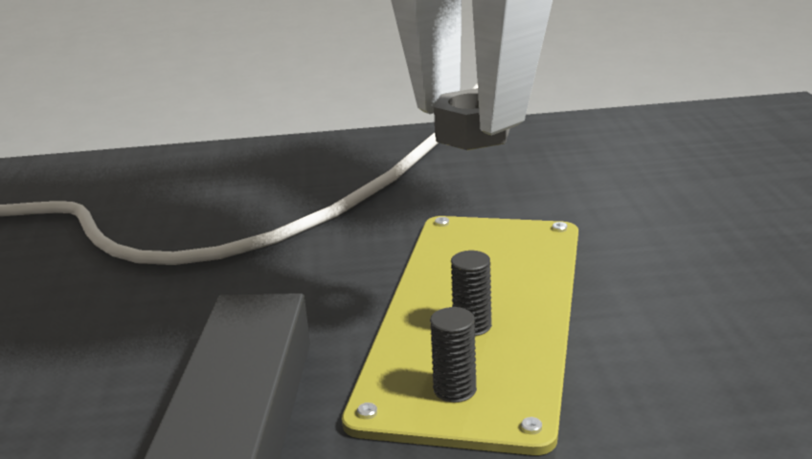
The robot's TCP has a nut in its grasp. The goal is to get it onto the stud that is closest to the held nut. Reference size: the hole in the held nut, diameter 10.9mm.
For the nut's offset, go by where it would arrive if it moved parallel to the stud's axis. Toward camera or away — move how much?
3.7 mm toward the camera.

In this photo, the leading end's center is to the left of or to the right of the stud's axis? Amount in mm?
1.3 mm right

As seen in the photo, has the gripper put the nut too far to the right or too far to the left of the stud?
It has put it too far to the right.

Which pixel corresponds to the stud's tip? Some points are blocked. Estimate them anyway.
(470, 258)

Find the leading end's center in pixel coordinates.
(473, 136)

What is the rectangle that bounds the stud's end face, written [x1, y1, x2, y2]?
[450, 249, 490, 268]

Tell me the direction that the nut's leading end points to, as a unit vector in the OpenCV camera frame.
[0.05, 0.89, 0.45]

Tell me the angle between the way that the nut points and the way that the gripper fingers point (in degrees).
0.0

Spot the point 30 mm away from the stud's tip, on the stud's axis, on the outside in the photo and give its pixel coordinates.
(467, 143)

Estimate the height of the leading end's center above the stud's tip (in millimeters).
30.3

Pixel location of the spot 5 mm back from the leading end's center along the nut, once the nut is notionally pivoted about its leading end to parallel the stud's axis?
(472, 115)

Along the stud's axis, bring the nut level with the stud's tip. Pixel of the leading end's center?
(475, 251)
